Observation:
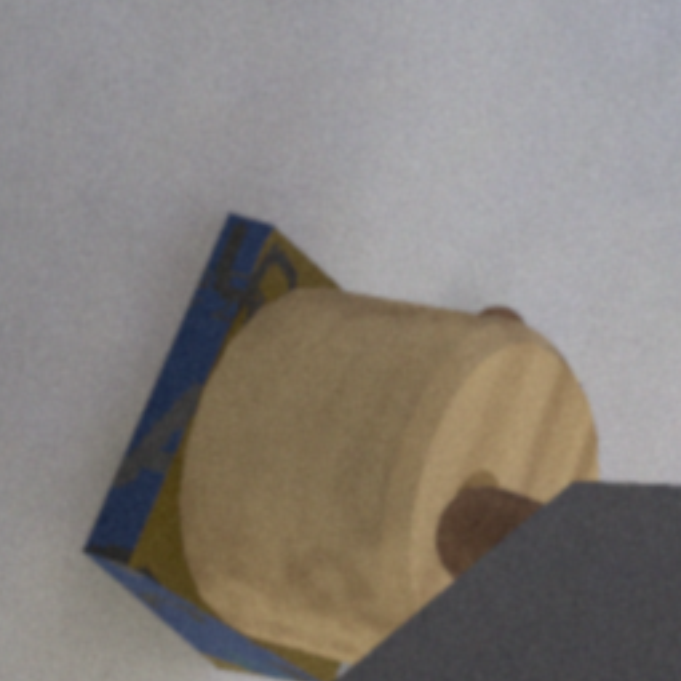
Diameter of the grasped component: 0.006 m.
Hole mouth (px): (475, 521)
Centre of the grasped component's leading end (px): (446, 522)
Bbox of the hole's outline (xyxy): [446, 470, 502, 573]
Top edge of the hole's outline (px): (487, 470)
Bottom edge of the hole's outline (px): (462, 573)
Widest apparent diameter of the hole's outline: 105 px
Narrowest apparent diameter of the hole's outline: 52 px
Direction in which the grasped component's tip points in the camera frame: [-0.83, -0.22, 0.51]
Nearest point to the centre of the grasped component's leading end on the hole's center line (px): (543, 537)
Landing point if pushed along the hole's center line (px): (375, 506)

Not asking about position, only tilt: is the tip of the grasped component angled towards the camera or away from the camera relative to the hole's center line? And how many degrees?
Away, 2°

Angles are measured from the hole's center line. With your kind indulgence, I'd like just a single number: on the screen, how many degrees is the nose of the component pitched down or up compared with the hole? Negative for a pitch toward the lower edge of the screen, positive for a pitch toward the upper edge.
+7°

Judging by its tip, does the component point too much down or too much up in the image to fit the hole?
up

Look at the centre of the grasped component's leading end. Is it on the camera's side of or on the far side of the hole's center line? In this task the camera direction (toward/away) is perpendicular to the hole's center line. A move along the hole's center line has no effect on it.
Camera's side

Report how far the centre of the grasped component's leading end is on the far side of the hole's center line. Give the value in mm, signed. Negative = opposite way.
-11.9
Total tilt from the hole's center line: 7°
